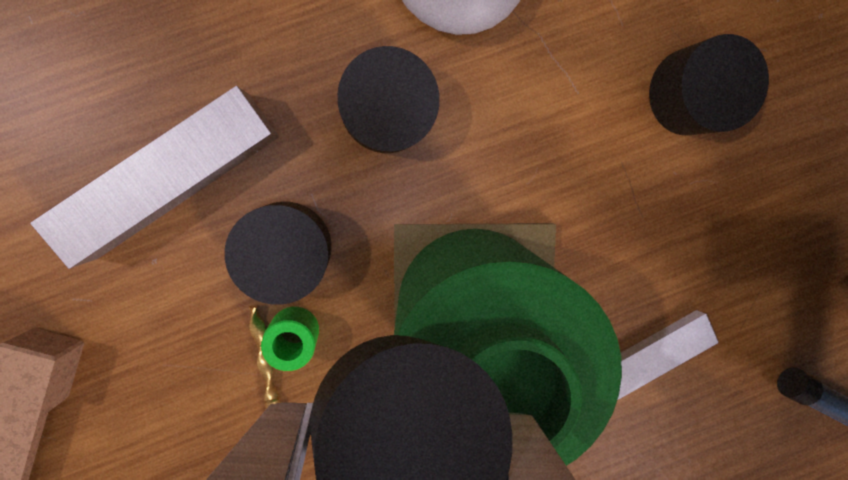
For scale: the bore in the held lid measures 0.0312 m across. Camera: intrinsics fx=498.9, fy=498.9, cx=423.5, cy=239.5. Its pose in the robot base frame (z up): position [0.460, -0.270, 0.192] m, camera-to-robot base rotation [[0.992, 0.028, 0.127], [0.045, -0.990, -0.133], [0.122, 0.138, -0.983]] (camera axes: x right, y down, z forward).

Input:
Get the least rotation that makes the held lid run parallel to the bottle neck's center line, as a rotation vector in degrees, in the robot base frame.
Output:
[15, -13, 2]
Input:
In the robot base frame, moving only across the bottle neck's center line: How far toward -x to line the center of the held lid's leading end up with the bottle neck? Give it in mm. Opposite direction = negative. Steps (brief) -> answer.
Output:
Move to the right ≈ 26.9 mm, along [0.97, 0.22, 0.10]
Move further from the camera ≈ 6.2 mm, along [0.22, -0.98, 0.02]
x: 26.9 × 0.97 + 6.2 × 0.22 = 27.5 mm
=> -27.5
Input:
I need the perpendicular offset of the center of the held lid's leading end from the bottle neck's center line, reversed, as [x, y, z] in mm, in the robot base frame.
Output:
[27.4, -0.2, 2.9]
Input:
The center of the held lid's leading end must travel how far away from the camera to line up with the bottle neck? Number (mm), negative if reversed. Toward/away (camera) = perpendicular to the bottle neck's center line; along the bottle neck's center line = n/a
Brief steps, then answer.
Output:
Leading end at [394, 418], bottle neck at [517, 401]
Gap along the axis ≈ 9.8 mm
Pushed straight on, it lands at [396, 397]
Its miss has a component of 25.9 px nearer to the camera
Scale that way ≈ 4.16 px/mm
Offset = 25.9 / 4.16 = 6.2 mm
=> 6.2
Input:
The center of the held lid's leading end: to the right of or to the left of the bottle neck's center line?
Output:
Left
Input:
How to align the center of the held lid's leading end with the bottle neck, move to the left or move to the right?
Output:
Right
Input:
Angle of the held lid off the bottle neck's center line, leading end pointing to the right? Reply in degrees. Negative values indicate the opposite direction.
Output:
-16
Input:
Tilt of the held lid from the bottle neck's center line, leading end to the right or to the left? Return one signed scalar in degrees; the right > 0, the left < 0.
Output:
-16
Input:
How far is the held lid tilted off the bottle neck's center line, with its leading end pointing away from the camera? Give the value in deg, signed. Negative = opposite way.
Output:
12
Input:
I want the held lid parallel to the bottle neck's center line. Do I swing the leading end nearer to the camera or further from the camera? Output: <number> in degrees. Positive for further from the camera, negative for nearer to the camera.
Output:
-12
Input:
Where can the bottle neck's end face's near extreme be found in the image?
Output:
[507, 341]
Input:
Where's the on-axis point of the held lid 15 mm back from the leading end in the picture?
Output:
[410, 437]
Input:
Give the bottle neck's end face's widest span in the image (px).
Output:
127
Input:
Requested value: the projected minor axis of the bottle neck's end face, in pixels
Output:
119
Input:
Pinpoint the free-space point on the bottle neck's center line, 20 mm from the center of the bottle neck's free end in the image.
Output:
[538, 450]
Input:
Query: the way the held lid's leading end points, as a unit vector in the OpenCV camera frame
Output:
[-0.25, 0.11, 0.96]
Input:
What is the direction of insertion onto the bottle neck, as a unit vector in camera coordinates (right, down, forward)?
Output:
[-0.02, -0.14, 0.99]
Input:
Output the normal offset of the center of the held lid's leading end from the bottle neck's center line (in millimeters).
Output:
27.6
